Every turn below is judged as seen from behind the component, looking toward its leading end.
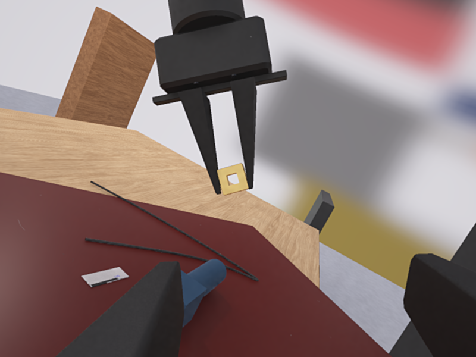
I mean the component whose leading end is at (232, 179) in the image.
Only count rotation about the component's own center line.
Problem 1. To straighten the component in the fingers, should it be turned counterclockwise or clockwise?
counterclockwise
